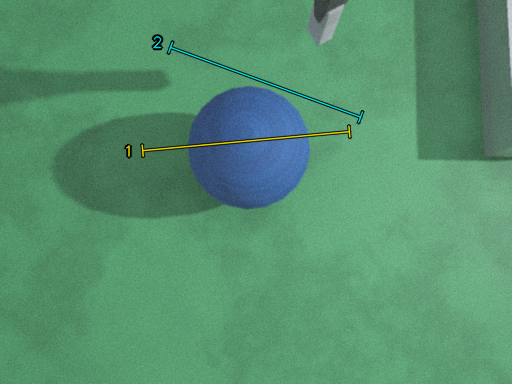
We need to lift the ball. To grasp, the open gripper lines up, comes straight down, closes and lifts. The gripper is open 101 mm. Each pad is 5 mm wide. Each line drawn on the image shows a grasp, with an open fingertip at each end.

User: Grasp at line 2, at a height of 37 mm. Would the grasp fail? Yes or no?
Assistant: Yes
